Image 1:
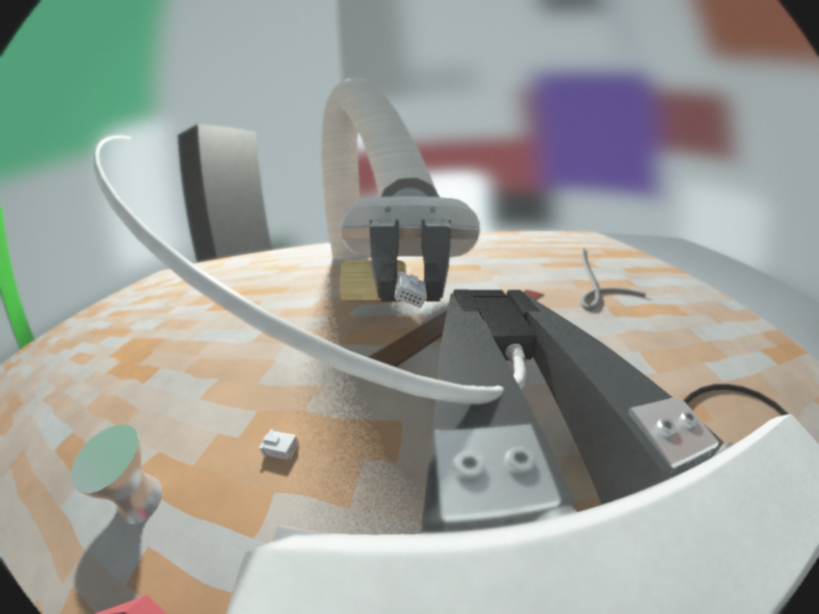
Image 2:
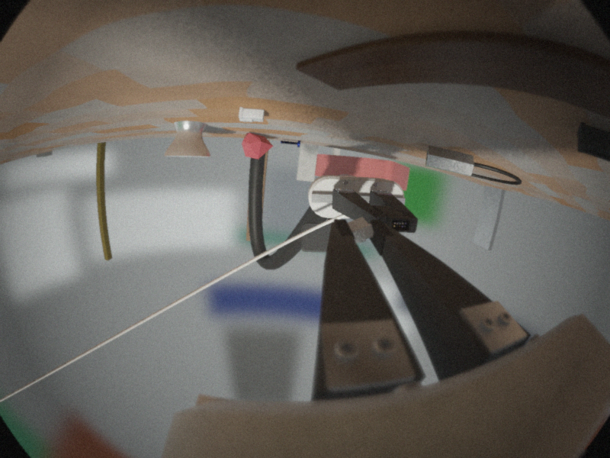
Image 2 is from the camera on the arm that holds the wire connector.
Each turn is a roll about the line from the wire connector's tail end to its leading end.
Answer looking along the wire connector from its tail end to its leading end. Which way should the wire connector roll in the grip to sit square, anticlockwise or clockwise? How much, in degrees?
23° clockwise
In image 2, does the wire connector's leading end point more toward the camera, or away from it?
away
